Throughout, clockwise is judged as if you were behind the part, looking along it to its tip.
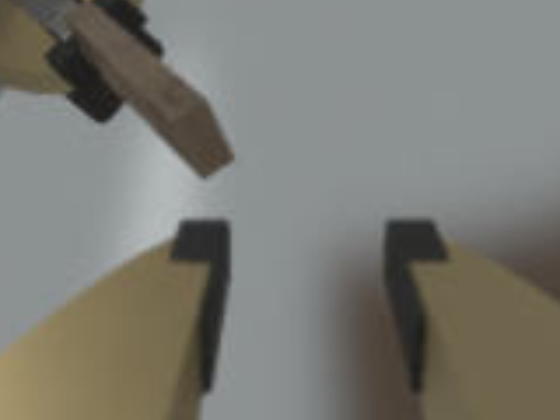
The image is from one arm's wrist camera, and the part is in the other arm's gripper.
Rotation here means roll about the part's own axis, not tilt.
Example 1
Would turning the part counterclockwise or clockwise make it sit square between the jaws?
clockwise
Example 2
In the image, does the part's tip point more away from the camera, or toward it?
toward
